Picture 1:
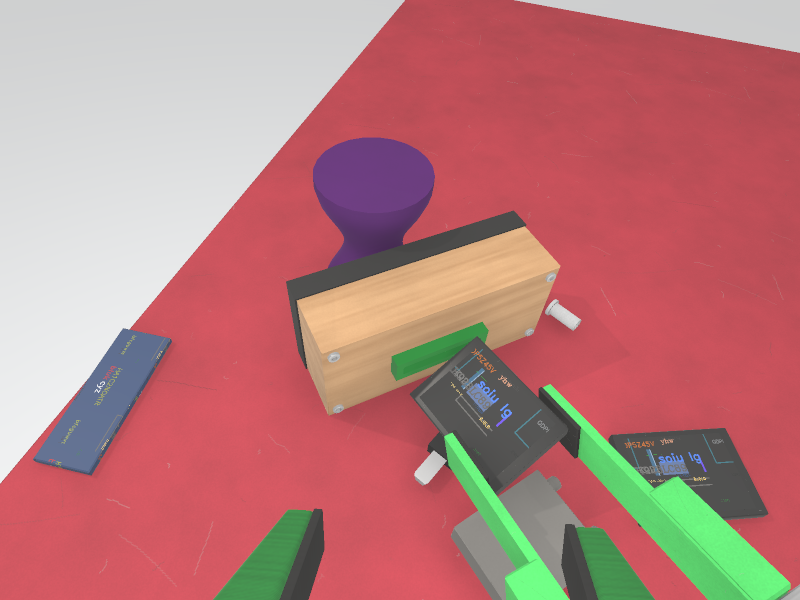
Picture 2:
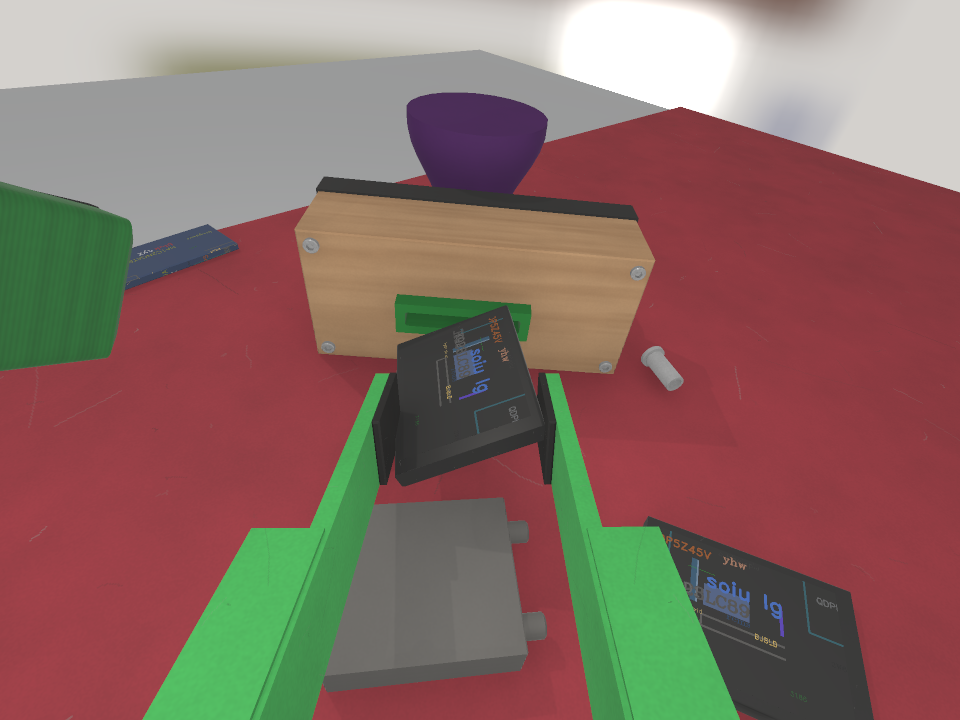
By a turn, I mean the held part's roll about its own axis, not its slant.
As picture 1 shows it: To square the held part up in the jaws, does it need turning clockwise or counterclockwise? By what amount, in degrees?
Clockwise, 19.1 deg
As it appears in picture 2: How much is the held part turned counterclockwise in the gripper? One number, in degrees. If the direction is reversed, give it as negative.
+19.1
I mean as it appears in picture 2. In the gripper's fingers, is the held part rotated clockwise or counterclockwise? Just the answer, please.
Counterclockwise
